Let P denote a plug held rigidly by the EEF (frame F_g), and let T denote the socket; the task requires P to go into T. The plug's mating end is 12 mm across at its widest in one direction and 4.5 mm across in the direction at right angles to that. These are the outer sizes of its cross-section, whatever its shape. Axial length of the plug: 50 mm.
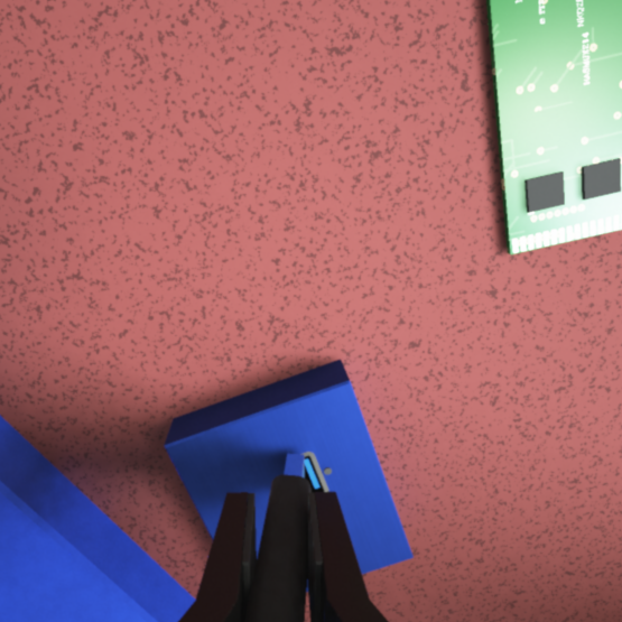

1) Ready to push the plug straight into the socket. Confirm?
Not yet. Tilt the plug's rear end 9° right, pivoting on its tip. Twist it 20° counterclockwise, as seen from its rear end. Shift the plug 3.2 mm right and 3.1 mm farther from the camera. Then guide it straight in.

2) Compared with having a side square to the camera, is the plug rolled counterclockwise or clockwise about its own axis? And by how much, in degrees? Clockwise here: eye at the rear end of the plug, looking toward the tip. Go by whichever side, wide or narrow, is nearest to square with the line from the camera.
Counterclockwise, 6°

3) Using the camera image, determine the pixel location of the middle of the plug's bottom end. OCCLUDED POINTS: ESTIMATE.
(295, 473)

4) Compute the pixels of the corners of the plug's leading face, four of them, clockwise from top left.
(286, 452), (304, 453), (304, 493), (287, 491)

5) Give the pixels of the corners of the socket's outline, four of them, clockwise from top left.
(291, 461), (309, 454), (325, 492), (307, 498)

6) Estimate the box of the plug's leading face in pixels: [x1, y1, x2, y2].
[286, 452, 304, 493]

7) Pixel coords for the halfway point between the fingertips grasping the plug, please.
(281, 538)

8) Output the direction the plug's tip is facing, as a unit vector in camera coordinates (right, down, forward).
[0.13, -0.28, 0.95]

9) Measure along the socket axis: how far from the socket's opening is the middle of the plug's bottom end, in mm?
1.8 mm

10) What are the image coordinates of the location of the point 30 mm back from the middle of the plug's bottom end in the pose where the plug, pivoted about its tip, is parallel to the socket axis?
(308, 575)

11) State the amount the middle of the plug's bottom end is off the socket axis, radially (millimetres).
4.5 mm
